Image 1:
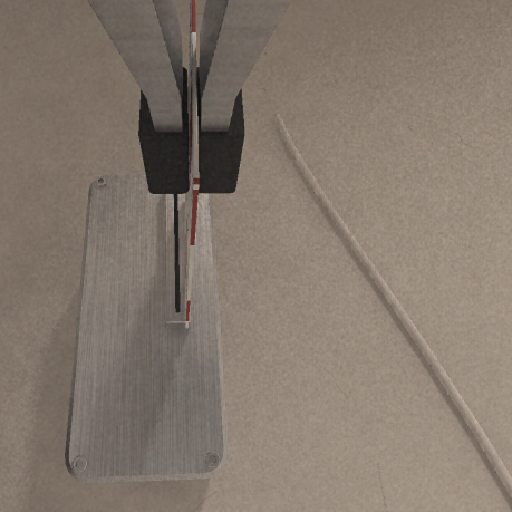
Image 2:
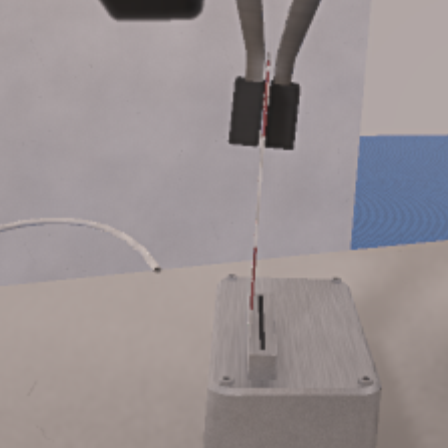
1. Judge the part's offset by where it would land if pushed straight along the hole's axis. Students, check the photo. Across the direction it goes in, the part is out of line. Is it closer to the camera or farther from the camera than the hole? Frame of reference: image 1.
Closer
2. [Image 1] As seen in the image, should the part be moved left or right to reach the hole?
Left
